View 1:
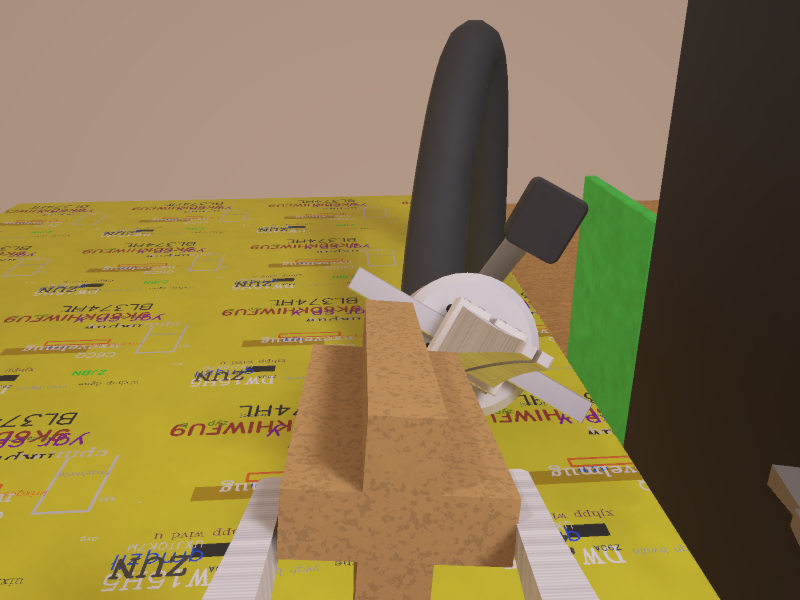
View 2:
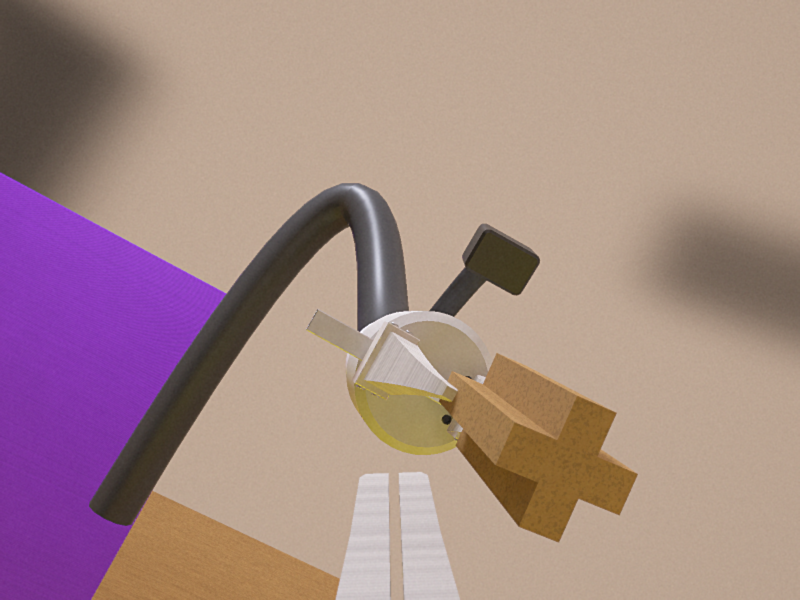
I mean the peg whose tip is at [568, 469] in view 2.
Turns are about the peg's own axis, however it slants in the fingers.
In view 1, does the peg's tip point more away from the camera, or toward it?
Away

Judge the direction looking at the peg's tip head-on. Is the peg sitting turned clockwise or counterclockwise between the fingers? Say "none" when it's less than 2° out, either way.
Counterclockwise

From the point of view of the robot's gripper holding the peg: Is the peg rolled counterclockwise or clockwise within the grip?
Clockwise

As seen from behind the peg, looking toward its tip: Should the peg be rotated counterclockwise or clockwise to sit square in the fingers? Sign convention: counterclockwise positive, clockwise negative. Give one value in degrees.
5.9
